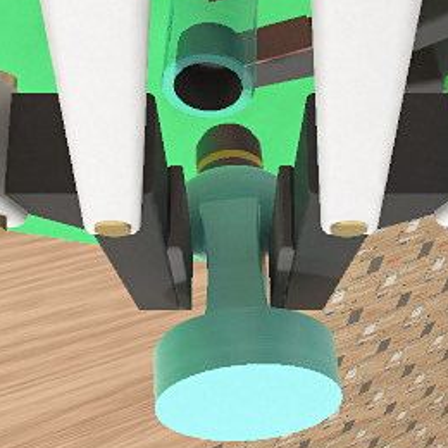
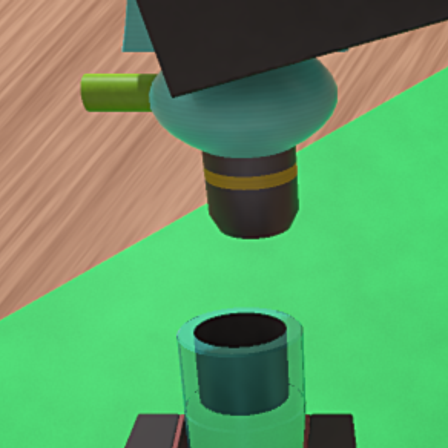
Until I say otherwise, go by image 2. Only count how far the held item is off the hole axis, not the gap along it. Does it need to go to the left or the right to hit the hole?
left

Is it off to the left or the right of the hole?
right

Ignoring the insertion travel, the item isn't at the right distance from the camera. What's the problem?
It's too close to the camera.

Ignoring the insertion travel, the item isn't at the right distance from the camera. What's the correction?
Move it farther from the camera.

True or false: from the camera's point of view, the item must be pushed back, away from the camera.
True

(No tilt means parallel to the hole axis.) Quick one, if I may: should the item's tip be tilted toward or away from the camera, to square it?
Toward

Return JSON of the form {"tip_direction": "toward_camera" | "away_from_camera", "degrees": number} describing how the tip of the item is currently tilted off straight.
{"tip_direction": "away_from_camera", "degrees": 6}
